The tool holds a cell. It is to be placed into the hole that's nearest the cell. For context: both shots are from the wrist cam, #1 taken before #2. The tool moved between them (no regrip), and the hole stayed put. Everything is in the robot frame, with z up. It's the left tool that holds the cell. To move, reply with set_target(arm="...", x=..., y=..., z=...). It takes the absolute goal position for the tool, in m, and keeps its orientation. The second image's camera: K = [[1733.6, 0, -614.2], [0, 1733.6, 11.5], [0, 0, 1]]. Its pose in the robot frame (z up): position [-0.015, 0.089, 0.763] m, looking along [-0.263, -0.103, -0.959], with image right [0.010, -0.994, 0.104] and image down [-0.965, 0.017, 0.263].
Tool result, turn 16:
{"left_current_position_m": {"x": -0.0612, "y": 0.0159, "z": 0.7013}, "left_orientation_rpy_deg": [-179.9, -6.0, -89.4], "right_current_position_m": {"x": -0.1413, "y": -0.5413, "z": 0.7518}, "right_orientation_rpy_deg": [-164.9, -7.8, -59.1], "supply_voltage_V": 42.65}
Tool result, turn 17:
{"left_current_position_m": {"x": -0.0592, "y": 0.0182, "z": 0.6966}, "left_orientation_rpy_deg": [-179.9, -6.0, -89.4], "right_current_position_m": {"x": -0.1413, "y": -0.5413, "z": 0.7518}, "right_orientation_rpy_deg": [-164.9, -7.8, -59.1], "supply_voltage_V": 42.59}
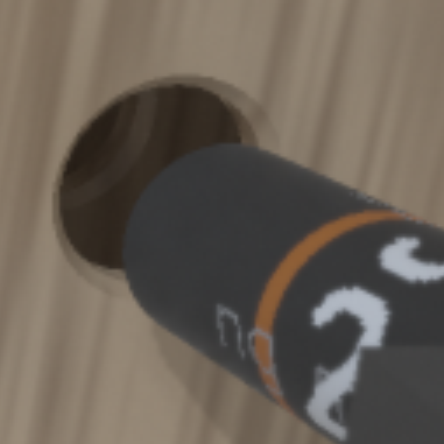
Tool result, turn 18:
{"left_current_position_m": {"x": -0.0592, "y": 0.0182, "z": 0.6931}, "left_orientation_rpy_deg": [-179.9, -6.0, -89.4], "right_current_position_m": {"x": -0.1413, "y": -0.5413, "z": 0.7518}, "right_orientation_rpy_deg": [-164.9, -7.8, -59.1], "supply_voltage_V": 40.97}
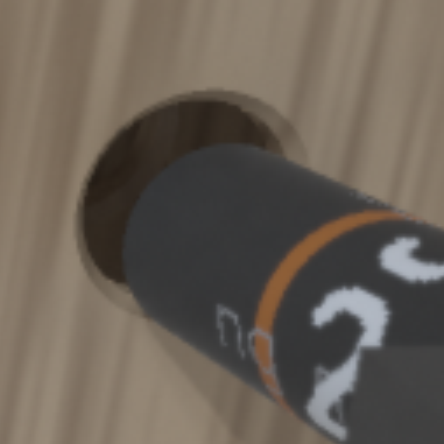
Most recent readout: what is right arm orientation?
[-164.9, -7.8, -59.1]
